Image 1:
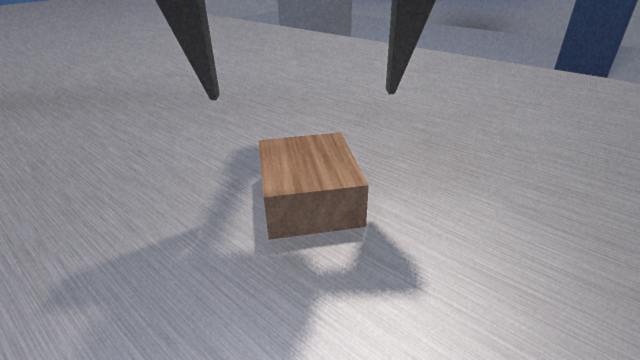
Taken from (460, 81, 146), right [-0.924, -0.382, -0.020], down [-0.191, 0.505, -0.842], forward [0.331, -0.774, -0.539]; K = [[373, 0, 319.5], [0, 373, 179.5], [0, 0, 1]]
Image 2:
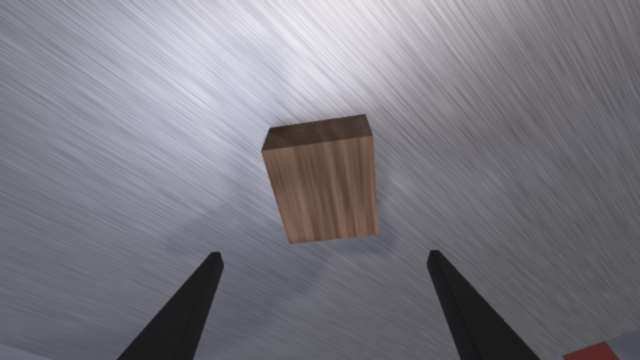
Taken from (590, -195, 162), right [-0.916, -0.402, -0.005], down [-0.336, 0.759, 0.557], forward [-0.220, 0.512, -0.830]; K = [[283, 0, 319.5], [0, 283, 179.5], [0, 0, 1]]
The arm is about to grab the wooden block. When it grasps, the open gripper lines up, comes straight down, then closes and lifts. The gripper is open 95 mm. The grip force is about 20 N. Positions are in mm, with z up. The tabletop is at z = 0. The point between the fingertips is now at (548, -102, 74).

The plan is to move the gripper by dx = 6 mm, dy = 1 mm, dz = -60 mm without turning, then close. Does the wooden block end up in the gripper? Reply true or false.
true

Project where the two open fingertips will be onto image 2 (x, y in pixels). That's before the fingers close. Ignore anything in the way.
(239, 183) and (388, 181)

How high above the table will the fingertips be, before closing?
14 mm

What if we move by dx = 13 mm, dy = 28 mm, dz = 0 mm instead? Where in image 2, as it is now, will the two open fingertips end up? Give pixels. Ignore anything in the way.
(184, 286) and (373, 284)

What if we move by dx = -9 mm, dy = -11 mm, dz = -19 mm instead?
(256, 220) and (445, 218)

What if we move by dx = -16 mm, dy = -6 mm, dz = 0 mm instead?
(260, 259) and (466, 257)

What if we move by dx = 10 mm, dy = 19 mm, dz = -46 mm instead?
(220, 215) and (373, 213)

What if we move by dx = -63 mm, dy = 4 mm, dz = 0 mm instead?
(341, 296) and (526, 295)

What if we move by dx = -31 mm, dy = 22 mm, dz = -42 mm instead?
(280, 240) and (427, 239)

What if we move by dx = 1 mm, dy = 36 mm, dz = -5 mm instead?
(208, 291) and (383, 290)

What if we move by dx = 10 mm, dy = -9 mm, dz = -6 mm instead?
(208, 230) and (417, 228)
